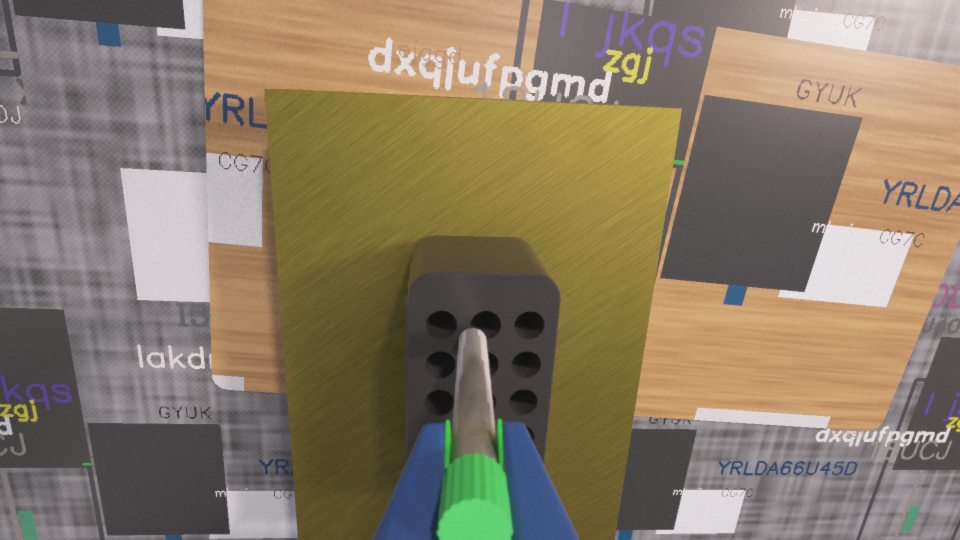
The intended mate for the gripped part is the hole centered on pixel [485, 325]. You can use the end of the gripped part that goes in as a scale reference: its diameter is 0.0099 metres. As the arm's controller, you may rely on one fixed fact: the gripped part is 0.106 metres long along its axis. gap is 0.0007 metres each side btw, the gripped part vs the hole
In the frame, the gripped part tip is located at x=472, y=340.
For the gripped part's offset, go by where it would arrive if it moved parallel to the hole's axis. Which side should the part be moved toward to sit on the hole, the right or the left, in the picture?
right

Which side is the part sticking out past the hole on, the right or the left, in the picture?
left

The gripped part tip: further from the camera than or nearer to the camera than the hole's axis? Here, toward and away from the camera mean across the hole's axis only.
Further

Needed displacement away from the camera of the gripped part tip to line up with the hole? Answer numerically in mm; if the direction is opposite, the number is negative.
-2.5

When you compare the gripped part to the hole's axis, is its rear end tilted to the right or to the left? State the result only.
Left

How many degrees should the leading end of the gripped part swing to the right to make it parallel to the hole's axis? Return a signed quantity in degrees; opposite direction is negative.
-2

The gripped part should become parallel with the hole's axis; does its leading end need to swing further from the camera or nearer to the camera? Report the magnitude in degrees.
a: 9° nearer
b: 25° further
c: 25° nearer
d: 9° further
a

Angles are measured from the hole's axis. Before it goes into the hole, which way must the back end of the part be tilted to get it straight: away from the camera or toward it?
The back end must be tilted 9° away from the camera.

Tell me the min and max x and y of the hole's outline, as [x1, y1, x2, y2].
[470, 311, 501, 339]

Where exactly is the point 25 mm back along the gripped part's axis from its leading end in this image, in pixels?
x=472, y=364

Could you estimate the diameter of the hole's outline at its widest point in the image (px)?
31

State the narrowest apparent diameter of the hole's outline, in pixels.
28

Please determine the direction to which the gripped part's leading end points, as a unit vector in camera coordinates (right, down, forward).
[-0.02, -0.17, 0.99]

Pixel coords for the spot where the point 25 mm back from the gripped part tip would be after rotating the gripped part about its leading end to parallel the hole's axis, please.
x=478, y=375

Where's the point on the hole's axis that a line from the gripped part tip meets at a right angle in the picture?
x=487, y=331

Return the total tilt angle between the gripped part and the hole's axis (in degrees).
9
